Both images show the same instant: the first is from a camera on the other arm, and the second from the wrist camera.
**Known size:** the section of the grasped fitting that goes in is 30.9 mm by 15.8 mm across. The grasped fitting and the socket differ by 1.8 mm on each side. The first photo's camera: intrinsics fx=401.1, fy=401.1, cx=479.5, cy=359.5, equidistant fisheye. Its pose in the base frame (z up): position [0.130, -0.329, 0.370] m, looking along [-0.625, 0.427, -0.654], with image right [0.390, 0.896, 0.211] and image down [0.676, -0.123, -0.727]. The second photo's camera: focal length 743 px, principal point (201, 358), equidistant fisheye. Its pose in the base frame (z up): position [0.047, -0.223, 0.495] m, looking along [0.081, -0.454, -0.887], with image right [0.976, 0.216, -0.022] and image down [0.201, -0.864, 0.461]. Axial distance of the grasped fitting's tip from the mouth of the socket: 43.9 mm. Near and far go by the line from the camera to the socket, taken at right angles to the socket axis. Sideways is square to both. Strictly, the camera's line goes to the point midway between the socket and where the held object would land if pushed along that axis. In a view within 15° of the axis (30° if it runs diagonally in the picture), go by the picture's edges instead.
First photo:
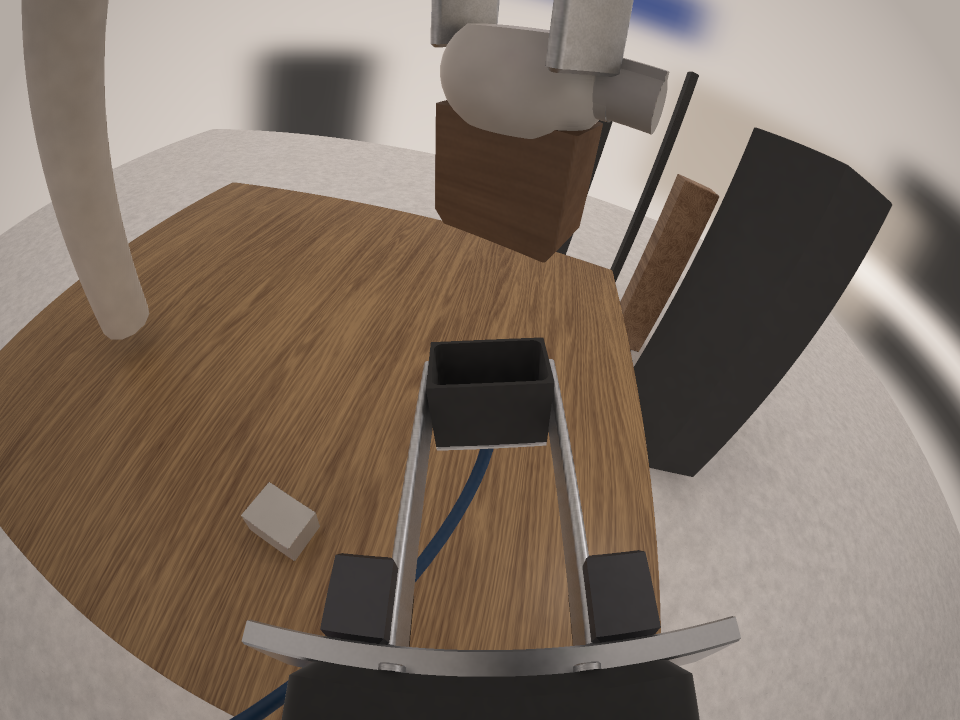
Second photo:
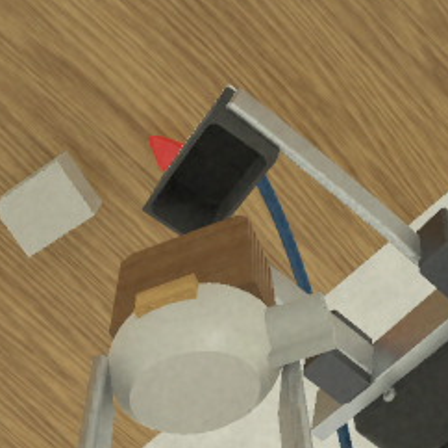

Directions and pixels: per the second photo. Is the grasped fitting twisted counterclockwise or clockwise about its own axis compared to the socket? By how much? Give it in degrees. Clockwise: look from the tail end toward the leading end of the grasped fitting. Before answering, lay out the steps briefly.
Across its leading end, its midline runs from (142, 278) to (251, 239)
Matched to the socket, that would run from (164, 299) to (229, 214)
So it's rolled about 34° clockwise
=> clockwise, 34°
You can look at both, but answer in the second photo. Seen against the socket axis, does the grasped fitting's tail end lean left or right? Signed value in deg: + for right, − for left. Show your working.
Leading end at (196, 258)
30 mm back along its center line: (195, 338)
If it were straight, that would be at (165, 334)
The difference has a component of 28.8 px right
At about 5.09 px/mm, that's 28.8 / 5.09 = 5.7 mm
Its tail end leans asin(5.7 / 30) = 11° that way, so its leading end points left
=> 11
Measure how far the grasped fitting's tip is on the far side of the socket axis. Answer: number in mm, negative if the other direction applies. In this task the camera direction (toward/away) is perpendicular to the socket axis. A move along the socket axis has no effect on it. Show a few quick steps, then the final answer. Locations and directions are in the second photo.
The second photo: leading end at (196, 258), socket at (206, 185)
The first photo: leading end at (505, 229), socket at (488, 361)
Let g be the gap along the axis, d the offset away from the second photo's camera, and s the offset to the right in the second photo
s ≈ 5.0 mm
In the second photo it looks 16.2 mm out along the axis: 0.45 g + 0.89 d - 0.02 s = 16.2
In the first photo it looks 31.1 mm out along the axis: 0.77 g - 0.16 d - 0.62 s = 31.1
Solving: g = 43.6 mm, d = -3.7 mm
=> -3.7
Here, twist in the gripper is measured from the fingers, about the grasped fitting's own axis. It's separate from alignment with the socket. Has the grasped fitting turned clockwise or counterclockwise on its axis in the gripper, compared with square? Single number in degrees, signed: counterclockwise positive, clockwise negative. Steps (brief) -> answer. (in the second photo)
Across its leading end, its midline runs from (142, 278) to (251, 239)
Square in the fingers, that would run from (136, 259) to (255, 258)
So it's rolled about 23° counterclockwise
=> 23
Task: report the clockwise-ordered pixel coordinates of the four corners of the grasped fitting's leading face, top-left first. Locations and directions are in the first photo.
(442, 222), (473, 202), (568, 237), (544, 263)
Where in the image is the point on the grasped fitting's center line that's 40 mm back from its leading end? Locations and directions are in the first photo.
(525, 60)
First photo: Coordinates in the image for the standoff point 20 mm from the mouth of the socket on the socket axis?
(487, 305)
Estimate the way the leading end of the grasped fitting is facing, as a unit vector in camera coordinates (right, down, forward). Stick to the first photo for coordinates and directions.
[-0.06, 0.65, 0.76]
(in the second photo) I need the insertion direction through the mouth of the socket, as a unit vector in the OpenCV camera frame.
[0.19, -0.60, 0.78]
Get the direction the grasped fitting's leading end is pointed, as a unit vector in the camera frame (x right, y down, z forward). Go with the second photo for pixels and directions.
[0.00, -0.63, 0.78]
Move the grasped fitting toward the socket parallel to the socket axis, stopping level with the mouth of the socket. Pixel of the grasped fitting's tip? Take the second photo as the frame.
(227, 181)
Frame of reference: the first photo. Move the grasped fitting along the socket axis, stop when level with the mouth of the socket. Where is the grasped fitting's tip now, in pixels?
(505, 369)
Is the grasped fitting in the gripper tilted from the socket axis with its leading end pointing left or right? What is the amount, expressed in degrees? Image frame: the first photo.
left, 6°
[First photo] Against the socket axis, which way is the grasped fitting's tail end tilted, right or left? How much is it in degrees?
right, 6°
